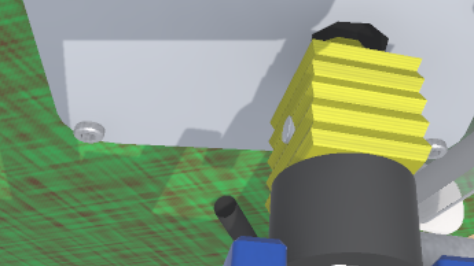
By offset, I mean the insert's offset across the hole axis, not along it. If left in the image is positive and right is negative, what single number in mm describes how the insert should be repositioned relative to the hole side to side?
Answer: -1.4 mm
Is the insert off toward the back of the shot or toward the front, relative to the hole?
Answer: Toward the back
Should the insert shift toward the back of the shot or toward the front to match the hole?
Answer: Toward the front
